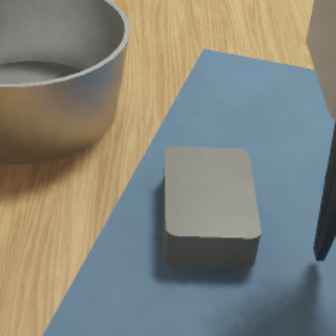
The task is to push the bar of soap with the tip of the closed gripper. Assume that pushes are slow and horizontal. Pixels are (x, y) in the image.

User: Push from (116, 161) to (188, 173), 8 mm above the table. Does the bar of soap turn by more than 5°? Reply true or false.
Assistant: true
